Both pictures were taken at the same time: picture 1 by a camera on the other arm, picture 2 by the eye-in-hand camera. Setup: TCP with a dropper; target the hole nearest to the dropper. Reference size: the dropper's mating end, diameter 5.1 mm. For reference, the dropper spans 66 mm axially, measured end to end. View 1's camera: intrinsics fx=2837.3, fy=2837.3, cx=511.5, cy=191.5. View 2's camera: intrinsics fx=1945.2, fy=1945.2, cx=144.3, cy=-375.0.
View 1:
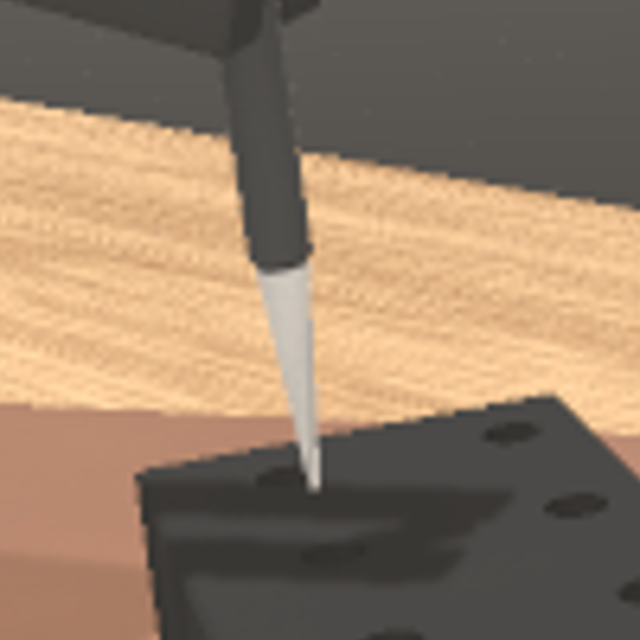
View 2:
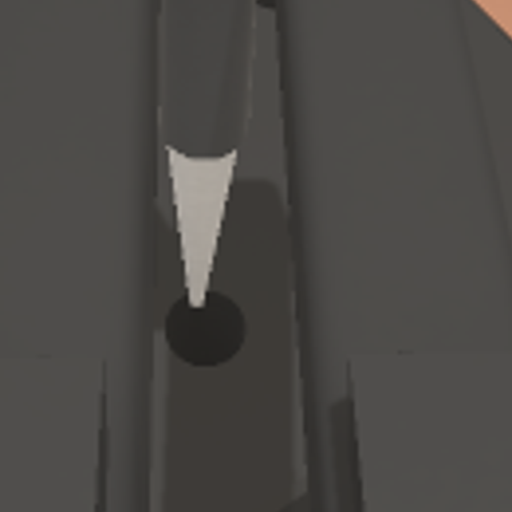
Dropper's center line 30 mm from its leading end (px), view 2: (205, 61)
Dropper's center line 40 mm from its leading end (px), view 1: (254, 82)
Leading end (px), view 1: (314, 486)

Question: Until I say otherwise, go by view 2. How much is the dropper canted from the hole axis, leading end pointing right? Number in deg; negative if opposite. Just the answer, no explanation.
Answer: -2

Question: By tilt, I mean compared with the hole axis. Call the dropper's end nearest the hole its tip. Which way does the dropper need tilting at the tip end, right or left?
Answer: Right
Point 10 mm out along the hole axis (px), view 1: (321, 455)
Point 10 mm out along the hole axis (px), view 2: (202, 260)
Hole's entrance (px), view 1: (334, 553)
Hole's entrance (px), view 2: (205, 328)
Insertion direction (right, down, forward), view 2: [0.04, 0.75, 0.66]

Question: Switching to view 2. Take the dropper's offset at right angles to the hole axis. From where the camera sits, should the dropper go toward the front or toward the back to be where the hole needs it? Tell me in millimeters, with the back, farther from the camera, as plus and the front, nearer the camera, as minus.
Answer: +1.3 mm

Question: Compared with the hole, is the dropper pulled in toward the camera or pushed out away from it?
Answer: Pulled in
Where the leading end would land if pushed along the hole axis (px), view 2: (198, 344)
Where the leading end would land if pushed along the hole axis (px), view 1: (323, 551)
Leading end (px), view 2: (196, 300)

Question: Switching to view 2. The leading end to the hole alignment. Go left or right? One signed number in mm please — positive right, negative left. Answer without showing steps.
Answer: 0.6
